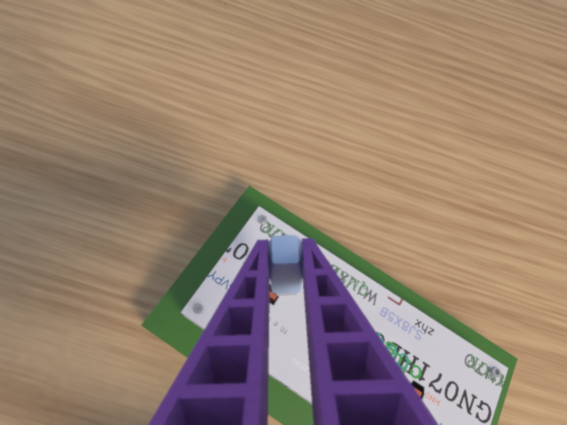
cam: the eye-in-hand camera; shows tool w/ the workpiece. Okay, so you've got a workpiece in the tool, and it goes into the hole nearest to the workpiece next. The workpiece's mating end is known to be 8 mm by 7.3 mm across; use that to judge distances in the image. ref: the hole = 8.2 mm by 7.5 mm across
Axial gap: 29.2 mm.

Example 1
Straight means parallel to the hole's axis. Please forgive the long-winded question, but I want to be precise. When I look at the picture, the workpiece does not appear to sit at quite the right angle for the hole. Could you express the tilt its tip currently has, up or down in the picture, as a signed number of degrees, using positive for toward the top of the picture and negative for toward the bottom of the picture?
-6°
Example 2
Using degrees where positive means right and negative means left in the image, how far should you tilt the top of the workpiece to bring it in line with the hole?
10°
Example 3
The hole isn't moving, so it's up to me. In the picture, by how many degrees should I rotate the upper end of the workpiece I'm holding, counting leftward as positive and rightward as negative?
-10°
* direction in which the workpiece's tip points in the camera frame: [0.02, 0.47, 0.88]
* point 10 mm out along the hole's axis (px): [273, 290]
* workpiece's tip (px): [286, 286]
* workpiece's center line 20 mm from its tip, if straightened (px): [295, 276]
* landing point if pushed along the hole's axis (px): [276, 298]
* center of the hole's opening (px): [270, 293]
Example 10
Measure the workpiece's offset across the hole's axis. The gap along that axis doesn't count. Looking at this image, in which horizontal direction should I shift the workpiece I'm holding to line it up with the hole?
To the left.
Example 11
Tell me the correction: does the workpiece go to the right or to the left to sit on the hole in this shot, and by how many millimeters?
To the left, 3 millimeters
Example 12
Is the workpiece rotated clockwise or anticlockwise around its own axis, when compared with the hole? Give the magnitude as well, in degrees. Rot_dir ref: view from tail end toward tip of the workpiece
33° anticlockwise
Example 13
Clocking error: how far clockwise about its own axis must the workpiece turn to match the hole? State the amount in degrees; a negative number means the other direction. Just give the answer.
33
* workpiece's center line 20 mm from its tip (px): [285, 270]
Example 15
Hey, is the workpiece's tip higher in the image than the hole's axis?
no
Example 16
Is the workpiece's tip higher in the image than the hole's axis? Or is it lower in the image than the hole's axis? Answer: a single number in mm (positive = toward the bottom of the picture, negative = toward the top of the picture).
2
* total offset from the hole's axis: 3 mm
